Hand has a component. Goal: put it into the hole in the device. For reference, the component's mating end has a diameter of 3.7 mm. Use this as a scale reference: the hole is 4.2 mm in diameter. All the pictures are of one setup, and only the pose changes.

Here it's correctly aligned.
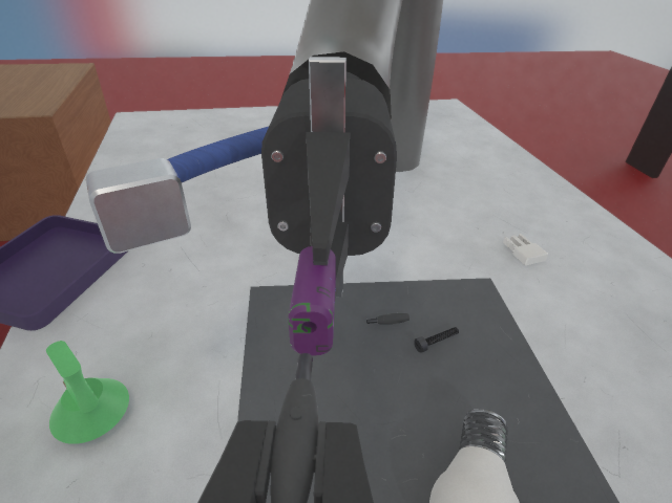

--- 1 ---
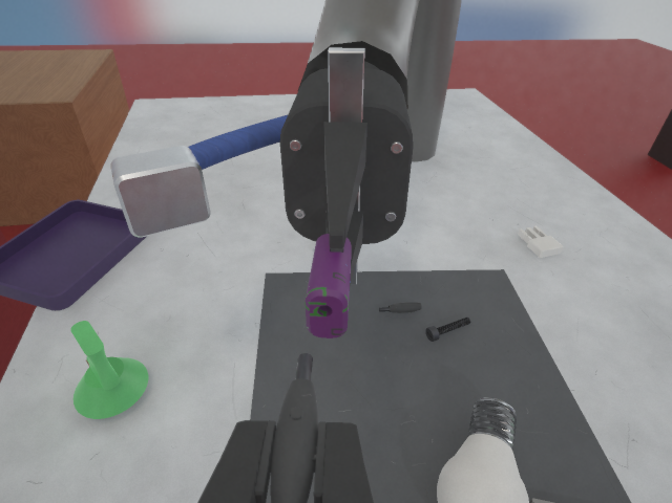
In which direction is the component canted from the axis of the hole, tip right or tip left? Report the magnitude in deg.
left, 2°

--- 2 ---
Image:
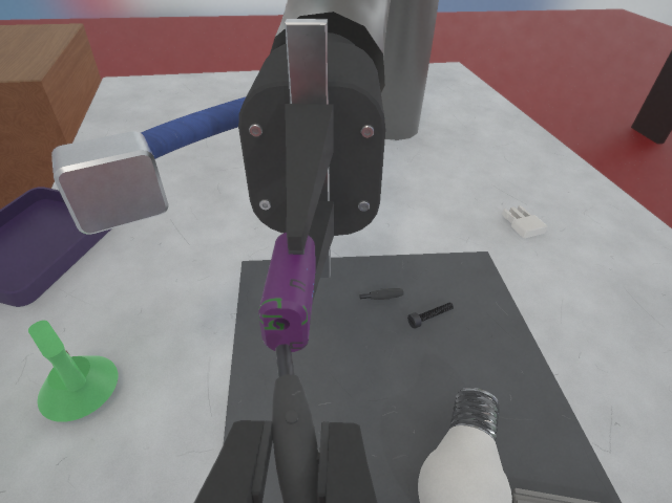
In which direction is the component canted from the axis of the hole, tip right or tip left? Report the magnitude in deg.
left, 14°

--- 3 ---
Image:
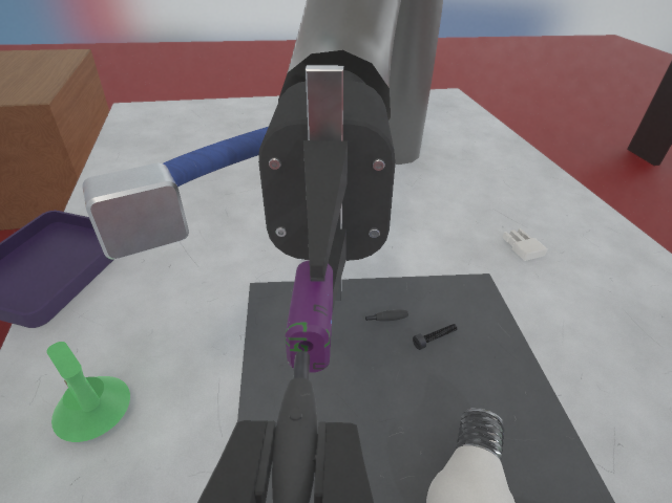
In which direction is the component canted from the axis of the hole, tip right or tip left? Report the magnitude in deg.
left, 2°

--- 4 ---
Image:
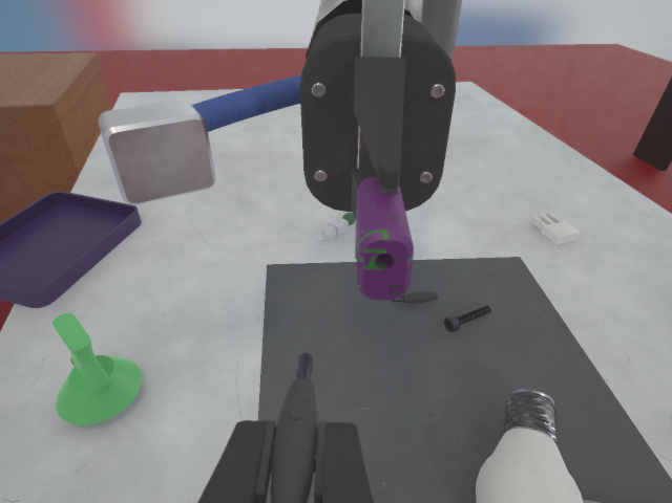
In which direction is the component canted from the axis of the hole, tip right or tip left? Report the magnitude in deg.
0°

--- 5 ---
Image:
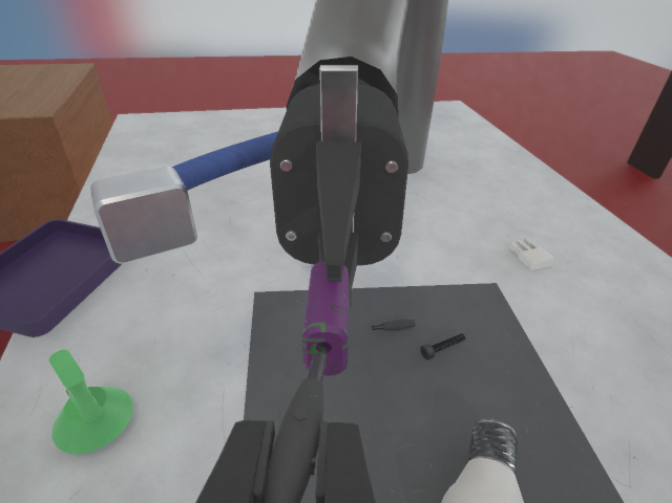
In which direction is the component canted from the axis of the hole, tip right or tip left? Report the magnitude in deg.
right, 9°

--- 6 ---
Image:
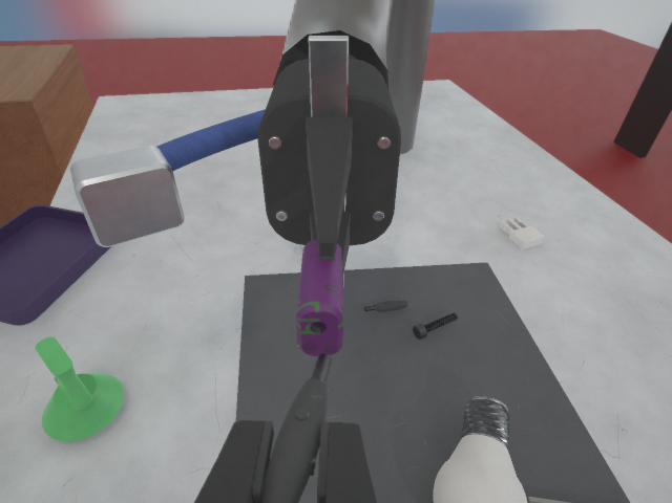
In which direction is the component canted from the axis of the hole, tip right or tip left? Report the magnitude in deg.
right, 13°

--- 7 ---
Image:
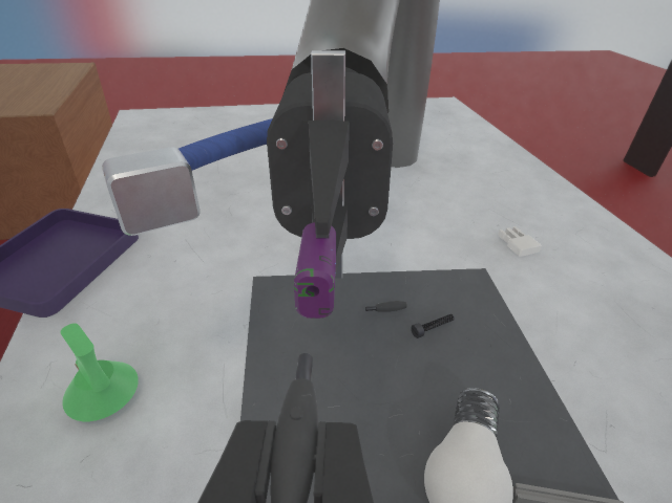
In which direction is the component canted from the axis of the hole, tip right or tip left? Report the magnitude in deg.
0°
